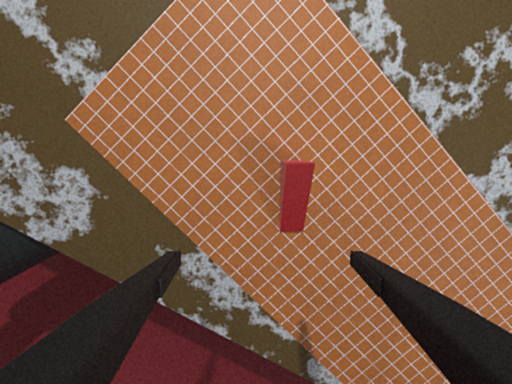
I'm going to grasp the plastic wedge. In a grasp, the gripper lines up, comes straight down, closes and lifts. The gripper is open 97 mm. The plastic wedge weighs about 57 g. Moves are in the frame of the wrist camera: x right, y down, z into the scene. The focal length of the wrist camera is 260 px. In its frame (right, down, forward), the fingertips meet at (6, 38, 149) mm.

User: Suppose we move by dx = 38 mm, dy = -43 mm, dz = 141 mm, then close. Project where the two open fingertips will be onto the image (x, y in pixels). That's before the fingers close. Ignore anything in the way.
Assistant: (251, 187) and (337, 187)

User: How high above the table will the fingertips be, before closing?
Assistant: 18 mm

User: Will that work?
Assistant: Yes

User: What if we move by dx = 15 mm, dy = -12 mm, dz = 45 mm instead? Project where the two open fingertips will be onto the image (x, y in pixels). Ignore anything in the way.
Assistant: (219, 226) and (348, 226)

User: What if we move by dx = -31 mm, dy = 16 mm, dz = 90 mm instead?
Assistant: (175, 250) and (281, 250)
